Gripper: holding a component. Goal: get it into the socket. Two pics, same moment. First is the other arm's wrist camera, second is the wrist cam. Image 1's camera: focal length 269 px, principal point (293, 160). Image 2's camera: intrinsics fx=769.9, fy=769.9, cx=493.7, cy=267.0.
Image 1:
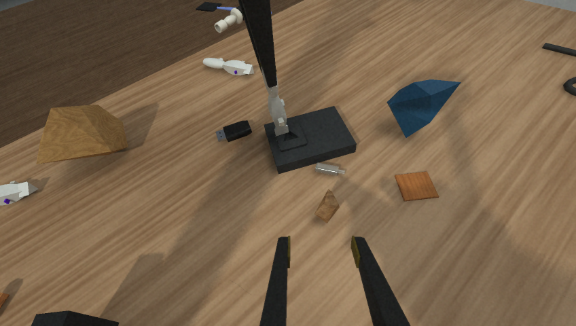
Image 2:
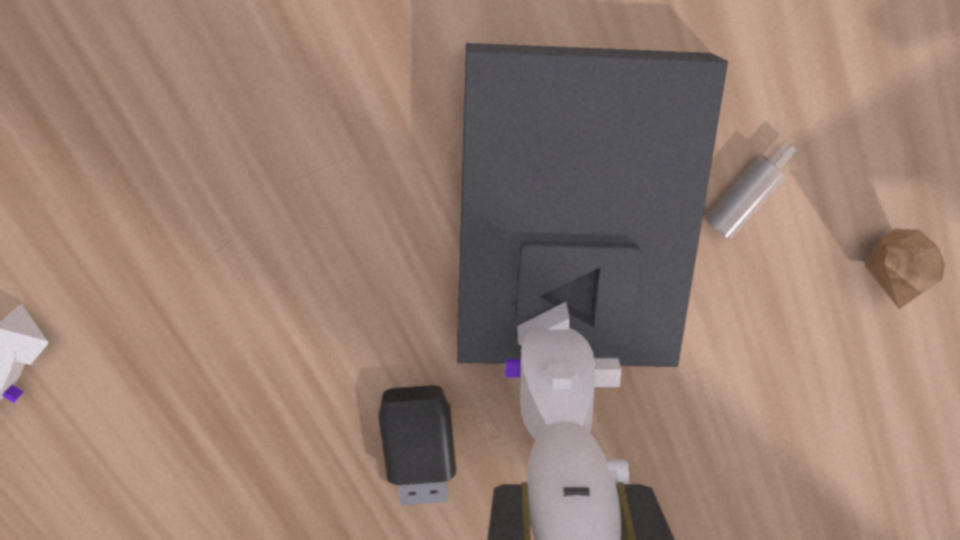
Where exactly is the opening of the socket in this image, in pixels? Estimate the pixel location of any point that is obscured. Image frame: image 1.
(290, 136)

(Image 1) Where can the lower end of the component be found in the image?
(281, 131)

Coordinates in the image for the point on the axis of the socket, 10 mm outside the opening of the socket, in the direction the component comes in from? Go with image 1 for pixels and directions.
(288, 128)

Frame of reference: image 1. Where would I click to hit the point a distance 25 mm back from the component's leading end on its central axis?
(277, 112)

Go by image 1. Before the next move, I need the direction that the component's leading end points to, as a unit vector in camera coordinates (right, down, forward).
[0.12, 0.64, 0.76]

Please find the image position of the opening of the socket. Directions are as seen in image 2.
(577, 297)

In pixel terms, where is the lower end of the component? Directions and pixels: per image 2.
(549, 325)

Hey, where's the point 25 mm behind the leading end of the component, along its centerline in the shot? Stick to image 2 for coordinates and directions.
(556, 381)

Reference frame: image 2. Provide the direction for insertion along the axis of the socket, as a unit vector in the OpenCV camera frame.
[-0.04, -0.40, 0.91]

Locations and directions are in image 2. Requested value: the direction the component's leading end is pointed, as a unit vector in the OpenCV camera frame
[0.00, -0.41, 0.91]

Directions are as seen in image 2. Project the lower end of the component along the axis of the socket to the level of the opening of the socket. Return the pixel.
(548, 321)

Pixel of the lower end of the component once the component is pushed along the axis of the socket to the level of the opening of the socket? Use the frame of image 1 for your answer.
(281, 133)

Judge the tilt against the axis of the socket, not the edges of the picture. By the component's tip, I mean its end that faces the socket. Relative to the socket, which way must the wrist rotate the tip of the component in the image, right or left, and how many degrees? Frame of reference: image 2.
Left, 2 degrees

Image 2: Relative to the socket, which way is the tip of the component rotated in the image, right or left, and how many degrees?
Right, 2 degrees

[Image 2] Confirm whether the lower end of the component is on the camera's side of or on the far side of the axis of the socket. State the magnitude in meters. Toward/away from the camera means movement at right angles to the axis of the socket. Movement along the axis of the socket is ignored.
0.004 m to the far side

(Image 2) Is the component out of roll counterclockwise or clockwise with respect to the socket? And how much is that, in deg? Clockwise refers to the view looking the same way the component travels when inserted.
3° counterclockwise

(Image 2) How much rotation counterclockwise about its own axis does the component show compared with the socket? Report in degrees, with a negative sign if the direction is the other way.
3

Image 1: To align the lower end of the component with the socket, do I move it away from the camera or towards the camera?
Towards

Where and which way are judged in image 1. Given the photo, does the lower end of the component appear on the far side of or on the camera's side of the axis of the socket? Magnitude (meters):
0.006 m to the far side
